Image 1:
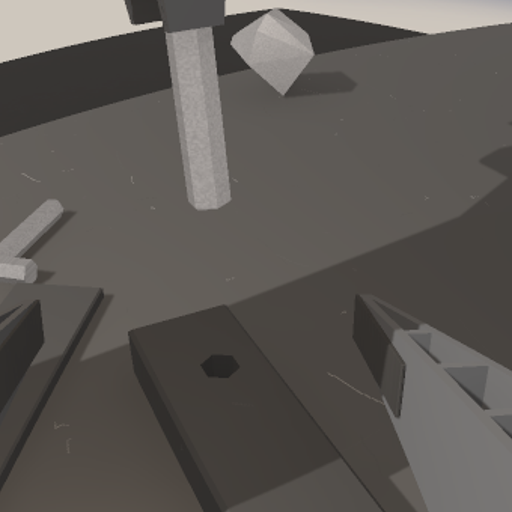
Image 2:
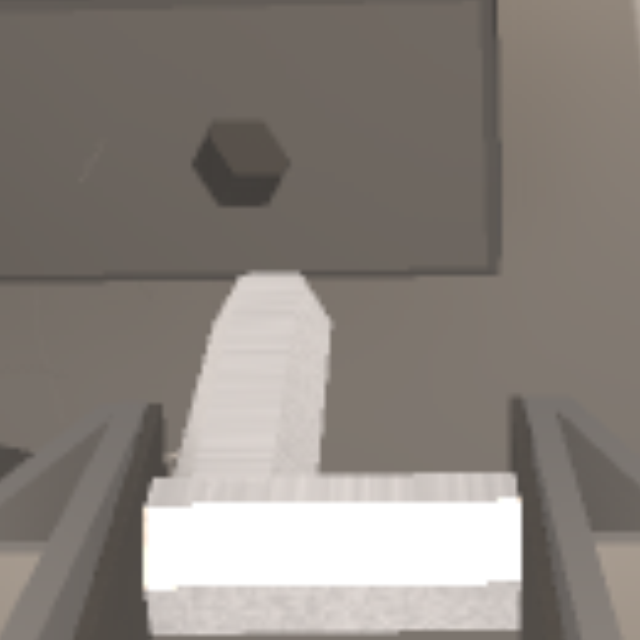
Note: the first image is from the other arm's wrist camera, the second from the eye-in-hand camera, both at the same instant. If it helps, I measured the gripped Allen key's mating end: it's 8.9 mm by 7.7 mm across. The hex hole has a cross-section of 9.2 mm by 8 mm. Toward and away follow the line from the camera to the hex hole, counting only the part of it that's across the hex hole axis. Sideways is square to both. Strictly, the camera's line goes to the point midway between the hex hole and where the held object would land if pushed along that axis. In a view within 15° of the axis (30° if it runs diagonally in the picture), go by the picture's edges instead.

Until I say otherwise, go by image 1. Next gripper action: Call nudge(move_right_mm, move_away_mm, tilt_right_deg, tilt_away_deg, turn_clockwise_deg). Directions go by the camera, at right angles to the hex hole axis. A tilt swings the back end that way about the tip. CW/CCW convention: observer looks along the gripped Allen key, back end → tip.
nudge(0.5, -7.7, 4, -3, -1)
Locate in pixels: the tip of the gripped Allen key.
[209, 203]
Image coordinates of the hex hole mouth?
[220, 366]
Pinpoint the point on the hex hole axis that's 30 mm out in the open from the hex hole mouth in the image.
[214, 251]
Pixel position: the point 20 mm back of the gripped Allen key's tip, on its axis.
[198, 109]
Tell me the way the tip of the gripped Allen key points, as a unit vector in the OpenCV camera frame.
[0.11, 0.85, 0.51]
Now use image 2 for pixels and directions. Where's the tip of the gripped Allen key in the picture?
[272, 321]
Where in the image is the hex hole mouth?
[240, 163]
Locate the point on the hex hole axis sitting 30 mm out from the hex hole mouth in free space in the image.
[189, 264]
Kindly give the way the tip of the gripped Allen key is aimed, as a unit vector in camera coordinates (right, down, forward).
[0.00, -0.31, 0.95]
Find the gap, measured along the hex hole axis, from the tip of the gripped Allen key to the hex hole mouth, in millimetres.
37.2
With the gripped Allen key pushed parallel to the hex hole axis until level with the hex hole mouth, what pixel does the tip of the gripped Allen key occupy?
[322, 186]
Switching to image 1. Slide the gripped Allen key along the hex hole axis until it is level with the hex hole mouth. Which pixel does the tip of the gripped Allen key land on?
[217, 345]
